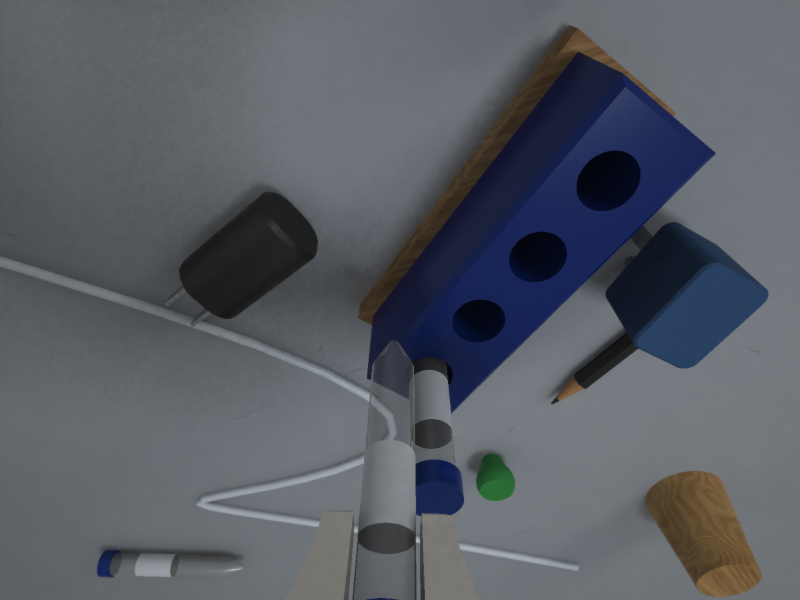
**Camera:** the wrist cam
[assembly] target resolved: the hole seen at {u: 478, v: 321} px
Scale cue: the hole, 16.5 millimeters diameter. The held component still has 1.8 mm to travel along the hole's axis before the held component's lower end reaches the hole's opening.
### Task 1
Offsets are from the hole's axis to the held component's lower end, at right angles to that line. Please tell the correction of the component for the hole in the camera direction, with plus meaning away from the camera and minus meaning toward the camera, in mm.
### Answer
-5.1 mm
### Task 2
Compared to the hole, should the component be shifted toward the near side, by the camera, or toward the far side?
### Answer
Toward the near side, 5.1 mm.
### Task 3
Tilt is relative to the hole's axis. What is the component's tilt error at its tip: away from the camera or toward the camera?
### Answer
The tip is off by 3° toward the camera.
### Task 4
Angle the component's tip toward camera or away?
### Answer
away
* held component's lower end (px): (394, 344)
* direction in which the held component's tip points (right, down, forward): [0.02, -0.59, 0.80]
